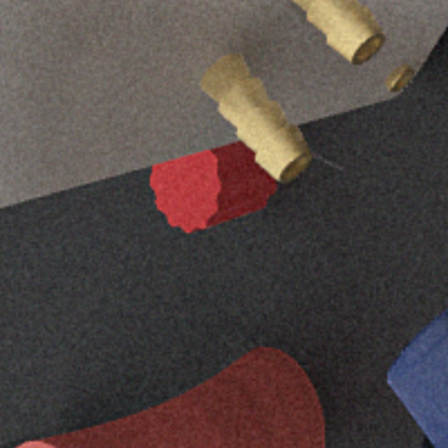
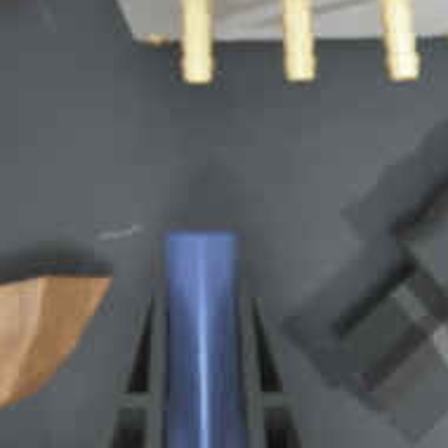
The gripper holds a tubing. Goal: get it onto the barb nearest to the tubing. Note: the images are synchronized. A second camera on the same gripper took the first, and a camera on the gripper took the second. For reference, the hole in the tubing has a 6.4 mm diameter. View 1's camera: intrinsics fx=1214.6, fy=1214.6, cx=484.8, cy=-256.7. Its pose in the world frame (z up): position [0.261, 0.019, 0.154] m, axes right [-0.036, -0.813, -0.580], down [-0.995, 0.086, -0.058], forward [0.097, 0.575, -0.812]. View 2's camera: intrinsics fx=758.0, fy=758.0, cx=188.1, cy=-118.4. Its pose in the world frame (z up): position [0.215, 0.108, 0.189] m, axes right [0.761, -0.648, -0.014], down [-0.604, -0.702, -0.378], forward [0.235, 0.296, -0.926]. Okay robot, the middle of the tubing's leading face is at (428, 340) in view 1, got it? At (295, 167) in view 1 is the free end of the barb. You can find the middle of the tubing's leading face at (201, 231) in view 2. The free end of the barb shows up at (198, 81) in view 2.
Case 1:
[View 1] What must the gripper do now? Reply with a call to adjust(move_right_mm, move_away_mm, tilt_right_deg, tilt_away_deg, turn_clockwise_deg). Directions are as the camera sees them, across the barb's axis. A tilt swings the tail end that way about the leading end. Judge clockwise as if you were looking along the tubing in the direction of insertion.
adjust(0.0, 0.0, 0, 0, 0)
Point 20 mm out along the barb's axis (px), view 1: (401, 306)
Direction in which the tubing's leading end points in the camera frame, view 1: [-0.65, -0.57, 0.51]
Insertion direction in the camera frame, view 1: [-0.65, -0.57, 0.51]
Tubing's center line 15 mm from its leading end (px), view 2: (203, 335)
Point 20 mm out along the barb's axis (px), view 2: (200, 202)
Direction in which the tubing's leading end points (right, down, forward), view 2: [-0.02, -0.93, 0.38]
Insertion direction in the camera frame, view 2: [-0.02, -0.93, 0.38]
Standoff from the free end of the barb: 24.6 mm
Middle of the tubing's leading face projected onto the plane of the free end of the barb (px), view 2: (198, 81)
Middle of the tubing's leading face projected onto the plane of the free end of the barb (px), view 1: (295, 167)
